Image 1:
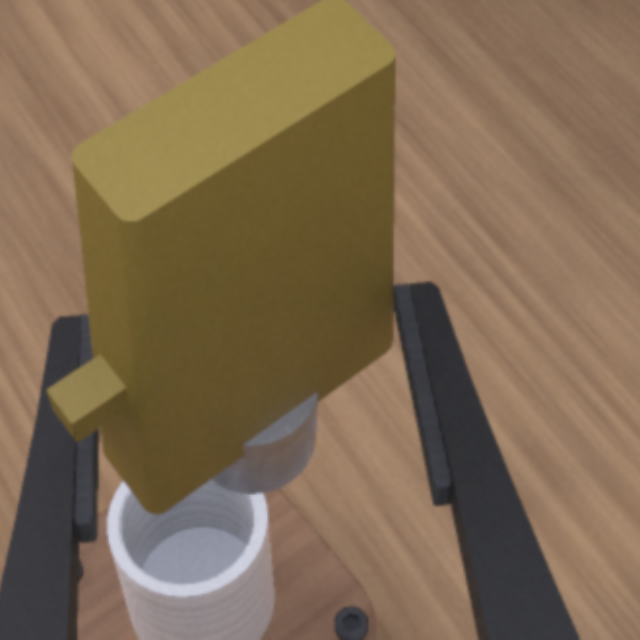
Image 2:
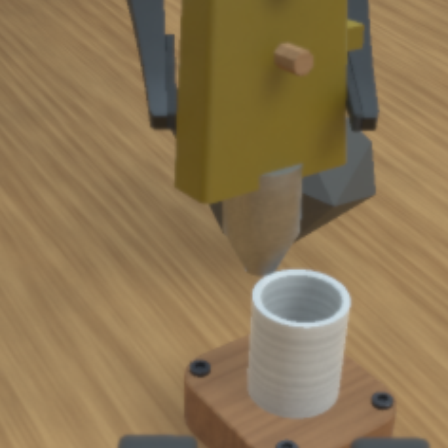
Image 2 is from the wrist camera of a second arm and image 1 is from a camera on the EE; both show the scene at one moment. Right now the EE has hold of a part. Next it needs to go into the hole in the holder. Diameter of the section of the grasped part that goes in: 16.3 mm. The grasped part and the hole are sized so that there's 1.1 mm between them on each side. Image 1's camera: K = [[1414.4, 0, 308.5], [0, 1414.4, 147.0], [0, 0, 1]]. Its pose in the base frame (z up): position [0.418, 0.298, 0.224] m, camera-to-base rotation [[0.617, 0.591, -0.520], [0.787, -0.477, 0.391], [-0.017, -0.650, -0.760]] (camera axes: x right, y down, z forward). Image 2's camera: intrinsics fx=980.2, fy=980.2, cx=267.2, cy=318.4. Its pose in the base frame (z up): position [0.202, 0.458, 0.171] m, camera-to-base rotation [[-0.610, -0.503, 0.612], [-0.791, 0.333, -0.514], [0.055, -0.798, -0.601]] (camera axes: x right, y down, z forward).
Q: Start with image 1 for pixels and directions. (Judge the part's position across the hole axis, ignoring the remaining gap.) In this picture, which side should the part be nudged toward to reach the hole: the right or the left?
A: It should be nudged toward the left.
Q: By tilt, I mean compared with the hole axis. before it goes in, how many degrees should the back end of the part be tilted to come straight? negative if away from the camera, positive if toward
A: -6°
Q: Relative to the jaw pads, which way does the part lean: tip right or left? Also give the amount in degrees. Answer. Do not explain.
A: Left, 1°
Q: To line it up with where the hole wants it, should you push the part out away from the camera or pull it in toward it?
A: Pull in
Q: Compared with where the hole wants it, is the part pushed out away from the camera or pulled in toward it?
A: Pushed out
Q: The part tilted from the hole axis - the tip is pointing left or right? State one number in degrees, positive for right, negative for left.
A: -1
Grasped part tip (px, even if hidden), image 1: [254, 462]
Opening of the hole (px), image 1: [187, 519]
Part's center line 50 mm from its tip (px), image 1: [246, 280]
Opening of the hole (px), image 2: [301, 297]
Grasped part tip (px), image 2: [260, 268]
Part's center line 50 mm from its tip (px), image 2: [265, 38]
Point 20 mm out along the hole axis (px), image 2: [308, 221]
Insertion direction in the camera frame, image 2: [-0.05, 0.80, 0.60]
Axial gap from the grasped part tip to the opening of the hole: 10 mm
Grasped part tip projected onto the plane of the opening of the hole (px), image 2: [258, 304]
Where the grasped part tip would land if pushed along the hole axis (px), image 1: [257, 495]
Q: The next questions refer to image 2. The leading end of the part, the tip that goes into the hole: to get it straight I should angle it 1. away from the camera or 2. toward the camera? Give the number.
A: 1
